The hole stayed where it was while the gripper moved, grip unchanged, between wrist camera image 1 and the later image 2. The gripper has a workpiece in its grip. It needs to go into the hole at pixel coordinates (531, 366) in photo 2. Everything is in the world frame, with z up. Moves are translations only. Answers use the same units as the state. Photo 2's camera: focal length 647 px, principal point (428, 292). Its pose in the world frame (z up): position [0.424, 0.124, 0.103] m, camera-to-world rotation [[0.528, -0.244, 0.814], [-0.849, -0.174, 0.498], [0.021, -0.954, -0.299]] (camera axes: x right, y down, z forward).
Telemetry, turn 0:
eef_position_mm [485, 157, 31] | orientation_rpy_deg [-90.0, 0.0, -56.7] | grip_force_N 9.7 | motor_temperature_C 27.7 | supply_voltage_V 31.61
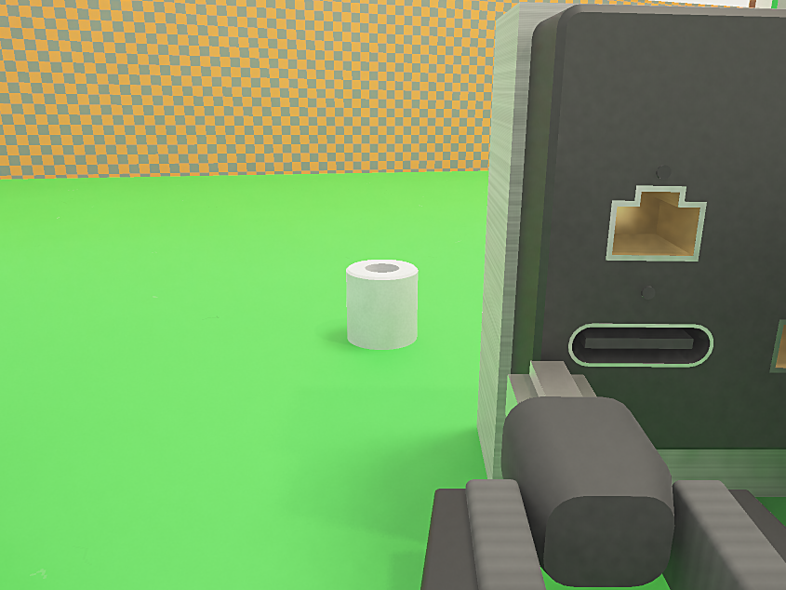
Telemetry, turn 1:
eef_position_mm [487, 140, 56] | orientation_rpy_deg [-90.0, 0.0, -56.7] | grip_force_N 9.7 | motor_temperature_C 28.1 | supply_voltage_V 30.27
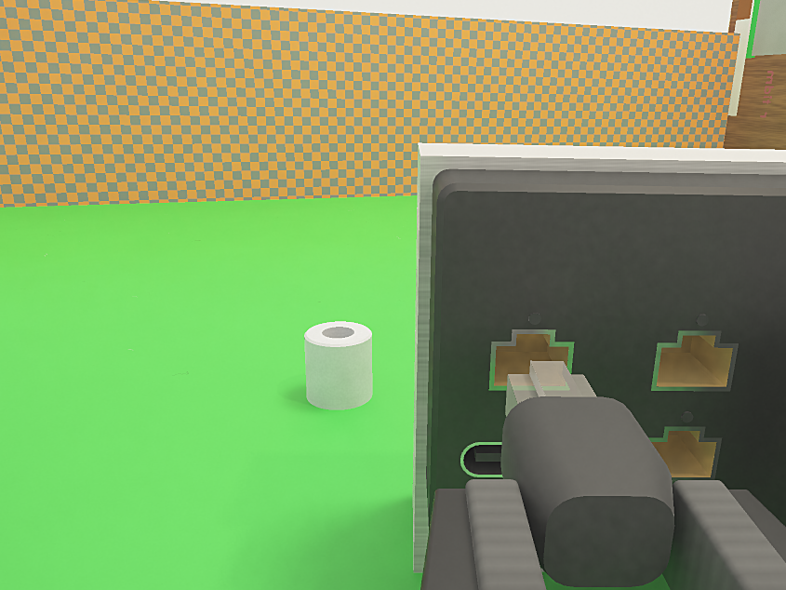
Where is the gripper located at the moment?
[487, 140, 56]
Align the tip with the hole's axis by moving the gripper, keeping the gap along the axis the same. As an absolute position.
[487, 140, 56]
